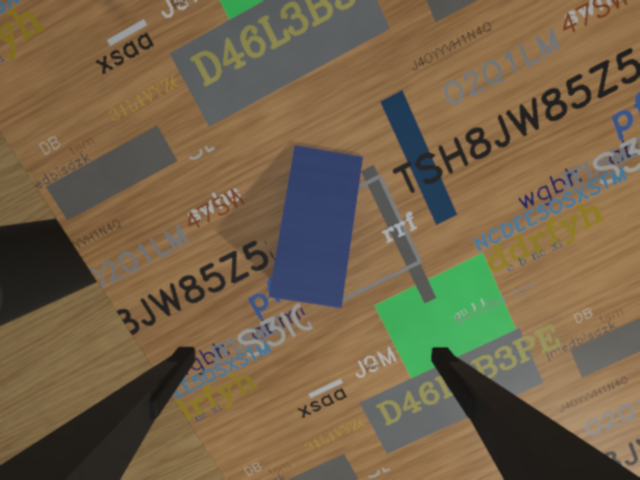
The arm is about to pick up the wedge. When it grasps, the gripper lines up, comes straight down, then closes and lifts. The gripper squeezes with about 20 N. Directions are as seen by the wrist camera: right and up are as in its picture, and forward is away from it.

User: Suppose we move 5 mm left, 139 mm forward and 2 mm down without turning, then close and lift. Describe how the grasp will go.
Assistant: It slips out as the fingers close.

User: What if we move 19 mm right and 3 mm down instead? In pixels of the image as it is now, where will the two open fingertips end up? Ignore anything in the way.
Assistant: [240, 360] and [474, 360]

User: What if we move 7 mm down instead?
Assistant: [195, 370] and [430, 370]

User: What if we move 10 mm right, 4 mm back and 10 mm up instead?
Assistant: [215, 331] and [456, 332]

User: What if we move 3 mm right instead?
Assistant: [203, 353] and [438, 354]

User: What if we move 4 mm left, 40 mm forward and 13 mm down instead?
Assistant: [215, 352] and [400, 352]

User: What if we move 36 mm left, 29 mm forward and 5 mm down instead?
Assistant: [146, 344] and [342, 345]

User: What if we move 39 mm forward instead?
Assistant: [222, 329] and [407, 330]

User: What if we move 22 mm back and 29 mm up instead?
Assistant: [172, 294] and [450, 295]
